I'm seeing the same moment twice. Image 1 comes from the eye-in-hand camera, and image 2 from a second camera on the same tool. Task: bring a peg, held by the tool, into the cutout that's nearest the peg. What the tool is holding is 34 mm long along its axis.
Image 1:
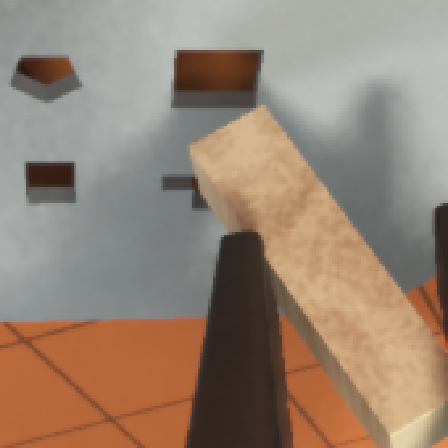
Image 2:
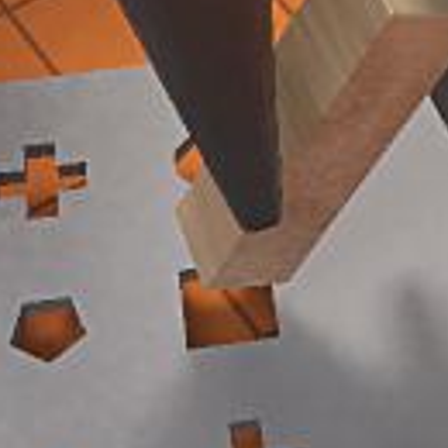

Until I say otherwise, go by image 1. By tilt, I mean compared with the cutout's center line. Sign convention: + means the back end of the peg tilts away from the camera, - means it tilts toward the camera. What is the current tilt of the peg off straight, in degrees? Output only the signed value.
+3
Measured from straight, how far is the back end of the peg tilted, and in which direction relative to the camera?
3°, away from the camera
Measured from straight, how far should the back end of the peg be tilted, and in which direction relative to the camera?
3°, toward the camera
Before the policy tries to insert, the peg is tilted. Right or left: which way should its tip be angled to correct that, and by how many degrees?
Right, 26 degrees
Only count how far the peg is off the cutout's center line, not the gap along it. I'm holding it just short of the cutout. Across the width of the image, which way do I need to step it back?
To the left.
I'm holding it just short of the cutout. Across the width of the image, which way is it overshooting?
To the right.
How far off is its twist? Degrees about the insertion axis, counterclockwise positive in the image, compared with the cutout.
+13
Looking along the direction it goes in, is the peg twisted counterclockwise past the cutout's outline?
Yes.
